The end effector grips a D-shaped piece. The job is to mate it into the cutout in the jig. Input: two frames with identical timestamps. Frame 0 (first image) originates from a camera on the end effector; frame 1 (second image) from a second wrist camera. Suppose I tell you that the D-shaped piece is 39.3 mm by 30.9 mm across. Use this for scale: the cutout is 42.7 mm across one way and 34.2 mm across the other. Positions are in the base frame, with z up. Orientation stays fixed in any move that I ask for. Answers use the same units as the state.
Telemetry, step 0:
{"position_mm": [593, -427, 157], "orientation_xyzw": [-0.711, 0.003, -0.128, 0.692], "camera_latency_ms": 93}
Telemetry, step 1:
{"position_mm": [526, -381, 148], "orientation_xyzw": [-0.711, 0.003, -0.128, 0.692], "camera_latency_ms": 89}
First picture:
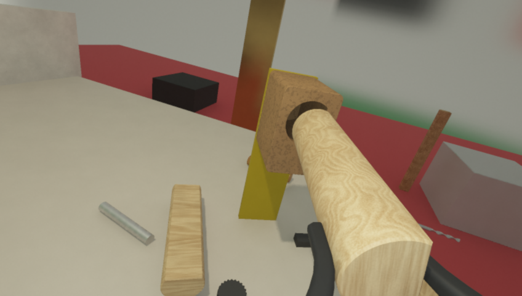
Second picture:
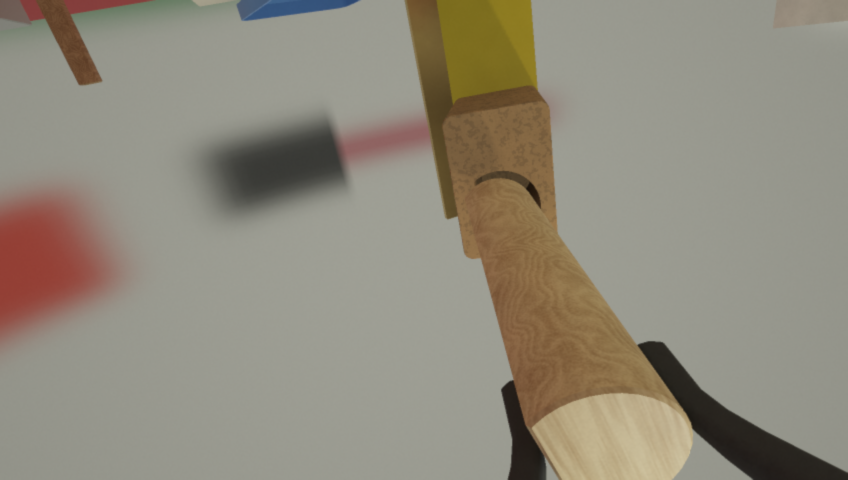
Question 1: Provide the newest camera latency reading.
89 ms
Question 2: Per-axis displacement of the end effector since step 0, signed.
[-67, 46, -9]
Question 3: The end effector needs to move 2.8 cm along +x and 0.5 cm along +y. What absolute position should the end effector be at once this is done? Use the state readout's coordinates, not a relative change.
[554, -376, 148]
